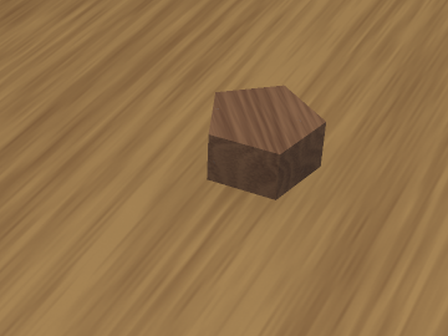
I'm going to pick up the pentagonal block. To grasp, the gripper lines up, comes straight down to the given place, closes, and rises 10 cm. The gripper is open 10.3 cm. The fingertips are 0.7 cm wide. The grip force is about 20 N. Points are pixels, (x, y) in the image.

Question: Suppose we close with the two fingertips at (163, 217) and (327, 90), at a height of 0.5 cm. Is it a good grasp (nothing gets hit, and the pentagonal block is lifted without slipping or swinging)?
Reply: Yes
